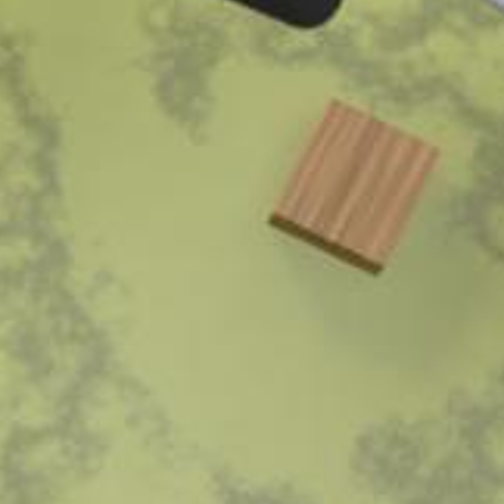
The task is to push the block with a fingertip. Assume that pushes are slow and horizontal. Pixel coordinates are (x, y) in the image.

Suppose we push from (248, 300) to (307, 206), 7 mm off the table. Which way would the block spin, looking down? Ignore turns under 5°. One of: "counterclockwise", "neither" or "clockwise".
clockwise
